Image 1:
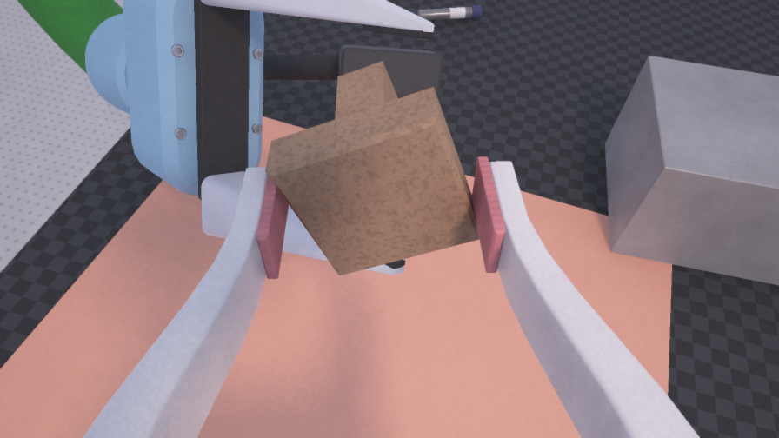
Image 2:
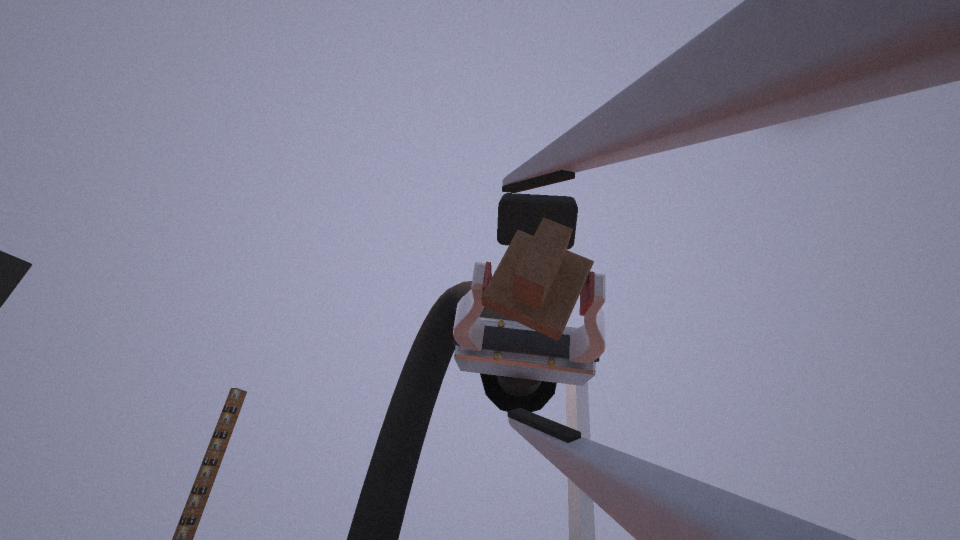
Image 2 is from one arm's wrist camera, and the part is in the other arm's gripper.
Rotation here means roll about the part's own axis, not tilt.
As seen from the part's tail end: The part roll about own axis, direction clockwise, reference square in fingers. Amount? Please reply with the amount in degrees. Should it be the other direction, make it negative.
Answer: -19.8
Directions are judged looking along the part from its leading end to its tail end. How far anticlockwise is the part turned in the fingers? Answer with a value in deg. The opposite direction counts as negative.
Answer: -19.8
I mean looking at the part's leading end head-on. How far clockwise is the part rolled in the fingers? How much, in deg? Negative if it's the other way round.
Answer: +19.8
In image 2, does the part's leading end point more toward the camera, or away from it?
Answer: Toward
